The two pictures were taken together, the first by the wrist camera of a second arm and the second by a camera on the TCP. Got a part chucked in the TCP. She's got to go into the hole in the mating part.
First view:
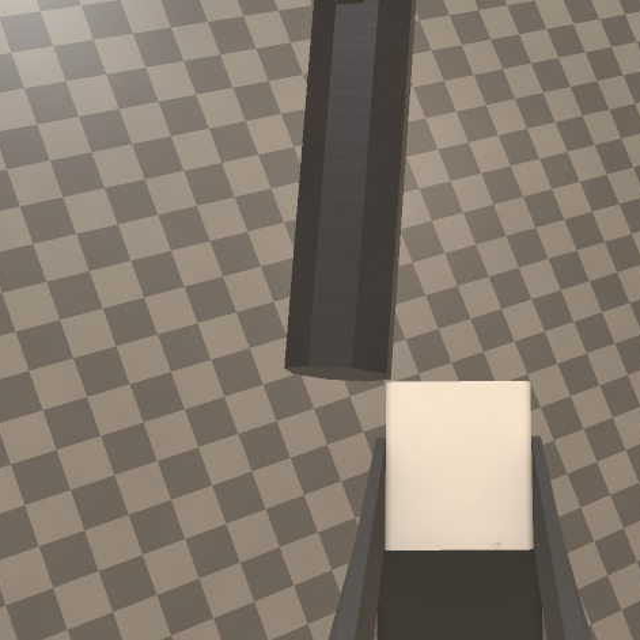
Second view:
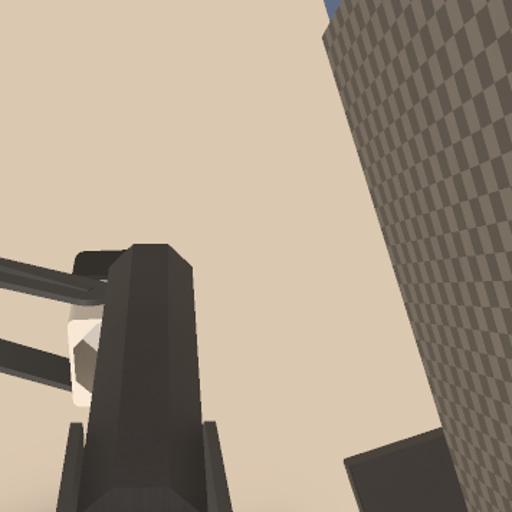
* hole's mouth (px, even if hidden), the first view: [458, 391]
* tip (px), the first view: [338, 374]
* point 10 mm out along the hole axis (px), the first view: [457, 346]
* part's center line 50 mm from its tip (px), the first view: [354, 166]
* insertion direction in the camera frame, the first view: [0.01, 0.99, -0.13]
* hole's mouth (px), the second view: [118, 363]
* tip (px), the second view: [150, 282]
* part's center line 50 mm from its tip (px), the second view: [147, 370]
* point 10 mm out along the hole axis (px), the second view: [117, 377]
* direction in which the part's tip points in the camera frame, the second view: [0.04, -0.55, 0.83]
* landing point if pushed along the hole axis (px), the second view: [150, 275]
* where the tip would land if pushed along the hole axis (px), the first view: [338, 399]
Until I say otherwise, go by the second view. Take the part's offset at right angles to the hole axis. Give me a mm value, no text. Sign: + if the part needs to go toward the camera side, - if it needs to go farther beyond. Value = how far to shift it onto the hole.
-28
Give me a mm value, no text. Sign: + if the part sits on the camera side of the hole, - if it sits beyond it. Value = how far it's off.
28
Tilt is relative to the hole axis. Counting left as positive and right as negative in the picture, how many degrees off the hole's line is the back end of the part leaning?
2°
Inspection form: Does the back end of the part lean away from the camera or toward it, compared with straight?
The back end leans 4° away from the camera.
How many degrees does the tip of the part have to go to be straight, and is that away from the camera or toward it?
4°, away from the camera
